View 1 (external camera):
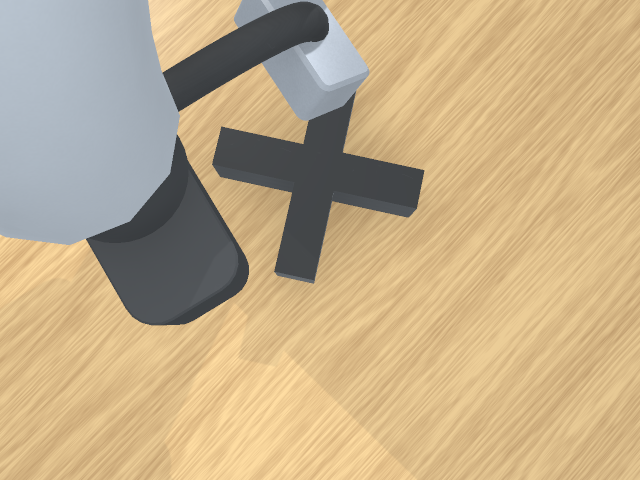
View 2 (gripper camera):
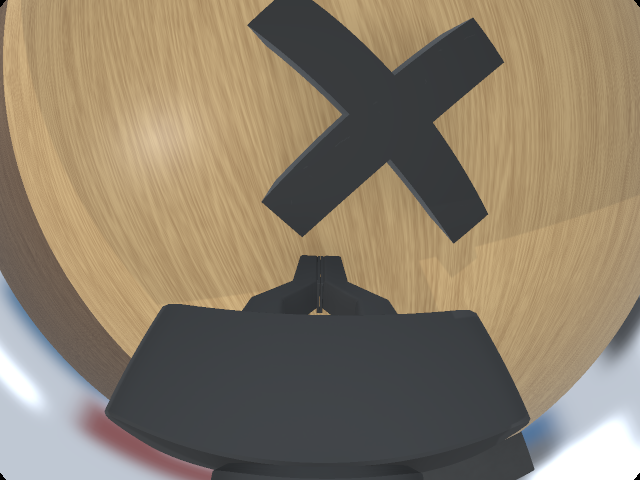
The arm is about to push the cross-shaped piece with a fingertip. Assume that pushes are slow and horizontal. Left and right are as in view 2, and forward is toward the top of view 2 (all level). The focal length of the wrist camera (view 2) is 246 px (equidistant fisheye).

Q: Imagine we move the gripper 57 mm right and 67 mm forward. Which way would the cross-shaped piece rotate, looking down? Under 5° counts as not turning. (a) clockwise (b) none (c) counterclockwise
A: c
